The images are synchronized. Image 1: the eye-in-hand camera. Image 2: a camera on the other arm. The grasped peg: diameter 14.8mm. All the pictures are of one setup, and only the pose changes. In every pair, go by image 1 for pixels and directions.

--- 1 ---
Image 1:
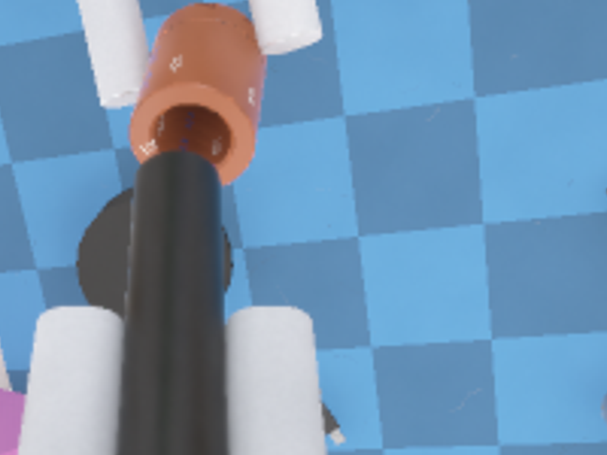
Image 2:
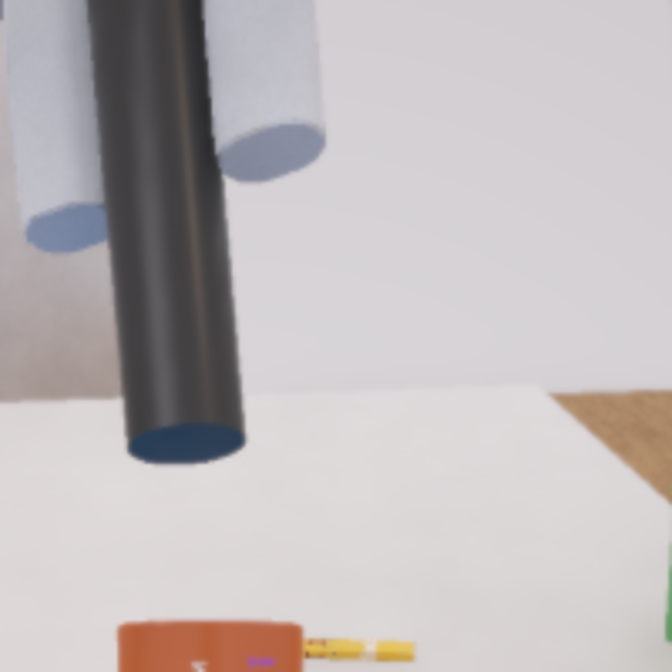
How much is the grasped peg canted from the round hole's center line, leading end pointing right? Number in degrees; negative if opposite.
-8

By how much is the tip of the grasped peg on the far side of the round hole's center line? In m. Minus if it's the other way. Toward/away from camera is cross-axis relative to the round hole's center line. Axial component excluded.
-0.0059

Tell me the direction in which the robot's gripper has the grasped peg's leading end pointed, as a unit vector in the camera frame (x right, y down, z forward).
[0.00, -0.77, 0.64]

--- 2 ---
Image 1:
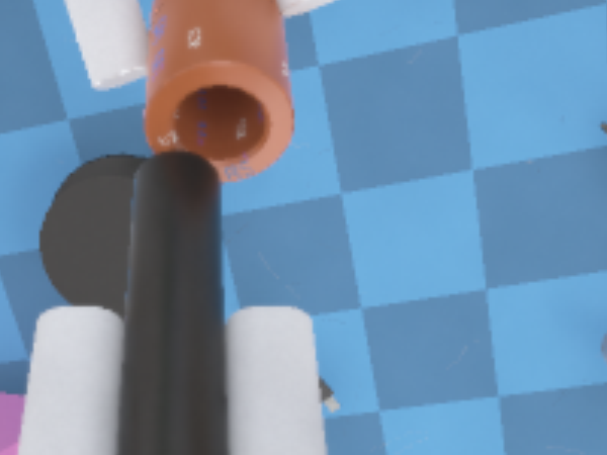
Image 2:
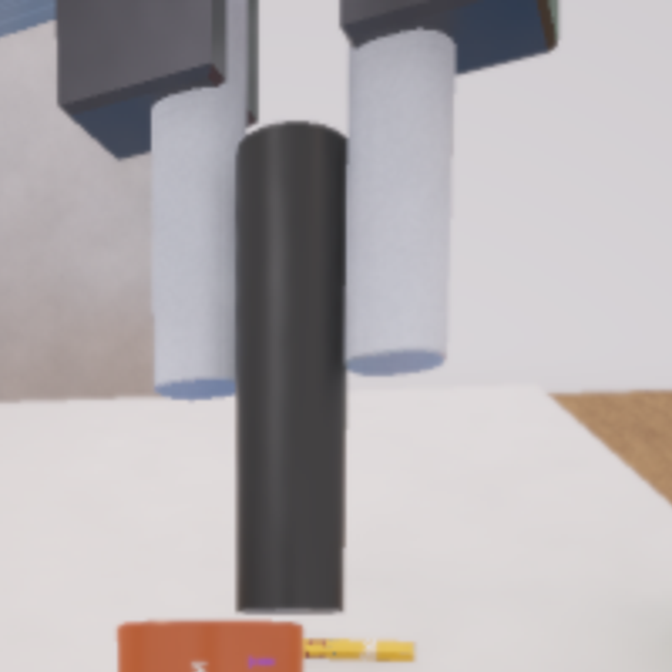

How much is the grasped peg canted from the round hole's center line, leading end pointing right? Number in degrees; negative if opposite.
0

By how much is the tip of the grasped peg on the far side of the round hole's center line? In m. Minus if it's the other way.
+0.0105

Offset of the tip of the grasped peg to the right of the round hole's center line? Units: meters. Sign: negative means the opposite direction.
-0.0070

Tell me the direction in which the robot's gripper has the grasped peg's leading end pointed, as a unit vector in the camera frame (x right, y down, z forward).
[0.00, -0.77, 0.64]
